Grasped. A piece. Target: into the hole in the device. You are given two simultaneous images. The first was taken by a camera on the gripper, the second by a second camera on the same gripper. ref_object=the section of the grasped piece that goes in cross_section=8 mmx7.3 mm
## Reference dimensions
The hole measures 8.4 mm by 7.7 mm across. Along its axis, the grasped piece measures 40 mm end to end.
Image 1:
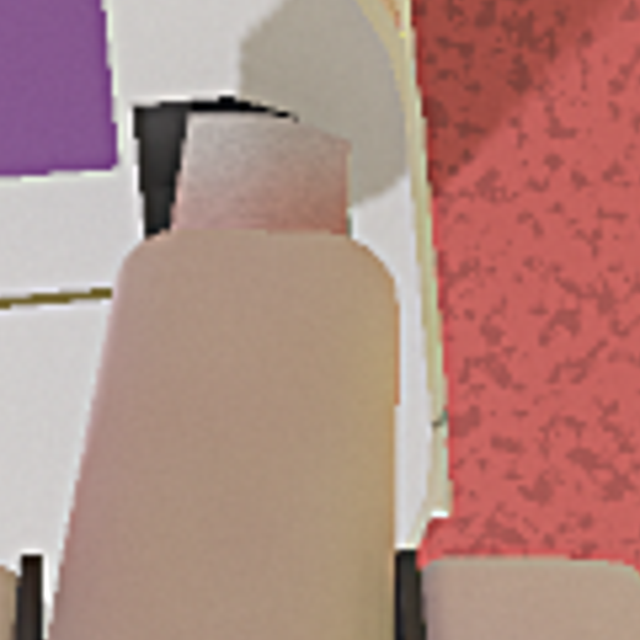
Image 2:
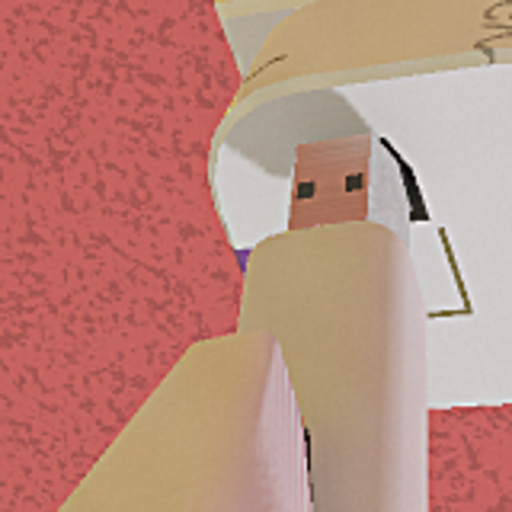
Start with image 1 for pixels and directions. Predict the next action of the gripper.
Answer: Swing the piece's back end 5 deg right and 10 deg to the near side, pivoting on its leading end. Roll it 4 deg counterclockwise, as seen from its back end. Shift the piece 2.2 mm left. Then guide it straight in.
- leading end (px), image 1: (271, 191)
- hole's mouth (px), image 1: (222, 185)
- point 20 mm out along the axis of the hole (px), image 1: (225, 362)
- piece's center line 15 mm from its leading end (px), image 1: (252, 382)
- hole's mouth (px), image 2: (363, 184)
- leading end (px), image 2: (346, 175)
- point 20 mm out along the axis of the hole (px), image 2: (294, 366)
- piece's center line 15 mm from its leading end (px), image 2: (336, 319)
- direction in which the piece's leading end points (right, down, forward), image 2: [0.08, -0.48, 0.88]
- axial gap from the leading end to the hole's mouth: 2.0 mm
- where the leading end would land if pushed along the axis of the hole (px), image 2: (352, 160)
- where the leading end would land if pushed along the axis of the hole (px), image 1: (270, 177)
